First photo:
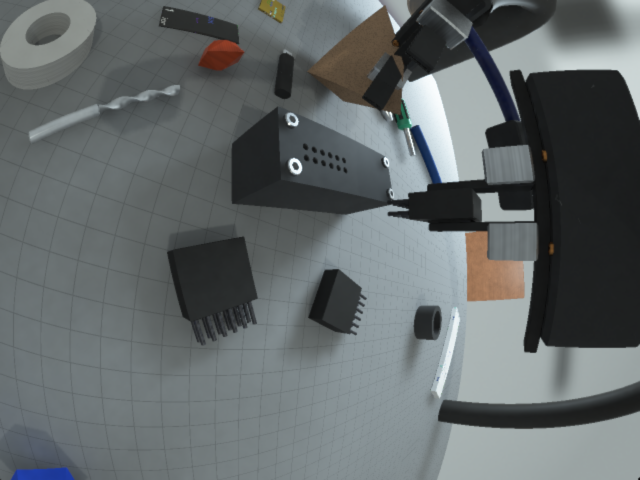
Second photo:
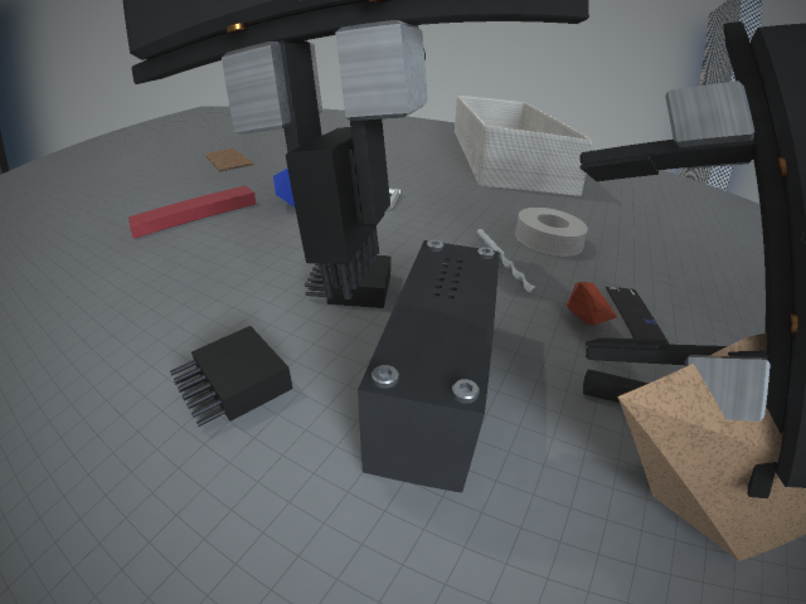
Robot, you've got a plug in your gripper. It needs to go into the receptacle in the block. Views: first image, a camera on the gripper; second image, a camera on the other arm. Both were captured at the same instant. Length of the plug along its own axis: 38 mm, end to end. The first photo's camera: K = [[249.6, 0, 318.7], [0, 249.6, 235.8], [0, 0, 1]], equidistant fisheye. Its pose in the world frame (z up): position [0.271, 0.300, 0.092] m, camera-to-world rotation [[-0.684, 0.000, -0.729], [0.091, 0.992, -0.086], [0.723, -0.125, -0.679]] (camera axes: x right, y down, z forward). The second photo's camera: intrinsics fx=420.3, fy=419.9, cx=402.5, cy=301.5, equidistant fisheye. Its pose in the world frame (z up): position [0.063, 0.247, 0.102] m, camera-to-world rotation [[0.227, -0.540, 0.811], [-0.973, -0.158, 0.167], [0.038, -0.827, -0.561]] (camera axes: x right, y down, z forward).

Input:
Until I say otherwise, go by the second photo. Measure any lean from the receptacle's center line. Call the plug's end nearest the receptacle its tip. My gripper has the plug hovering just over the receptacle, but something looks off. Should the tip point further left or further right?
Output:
Further left.
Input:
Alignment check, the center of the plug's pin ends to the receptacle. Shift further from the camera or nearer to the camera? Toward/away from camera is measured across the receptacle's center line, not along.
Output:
Further
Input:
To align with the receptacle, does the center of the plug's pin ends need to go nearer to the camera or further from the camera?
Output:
Further
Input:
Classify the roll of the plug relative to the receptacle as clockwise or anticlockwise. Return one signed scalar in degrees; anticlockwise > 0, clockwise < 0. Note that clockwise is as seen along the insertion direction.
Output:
0.0
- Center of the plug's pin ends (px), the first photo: (400, 210)
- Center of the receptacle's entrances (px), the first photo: (327, 159)
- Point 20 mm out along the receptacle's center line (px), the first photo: (364, 143)
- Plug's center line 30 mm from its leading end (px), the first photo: (460, 207)
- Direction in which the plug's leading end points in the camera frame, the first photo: [-0.73, 0.00, 0.69]
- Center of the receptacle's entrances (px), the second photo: (448, 276)
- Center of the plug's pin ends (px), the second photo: (354, 273)
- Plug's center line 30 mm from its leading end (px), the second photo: (339, 168)
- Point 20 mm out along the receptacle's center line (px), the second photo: (454, 224)
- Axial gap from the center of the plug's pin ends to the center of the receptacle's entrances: 15.7 mm
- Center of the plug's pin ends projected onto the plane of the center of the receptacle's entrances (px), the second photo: (356, 318)
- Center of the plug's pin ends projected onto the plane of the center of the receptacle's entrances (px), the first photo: (373, 216)
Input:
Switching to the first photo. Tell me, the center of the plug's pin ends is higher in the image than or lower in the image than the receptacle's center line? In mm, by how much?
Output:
Lower, 32.3 mm
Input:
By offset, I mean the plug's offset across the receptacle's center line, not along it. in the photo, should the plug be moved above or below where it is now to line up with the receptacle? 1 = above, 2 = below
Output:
1
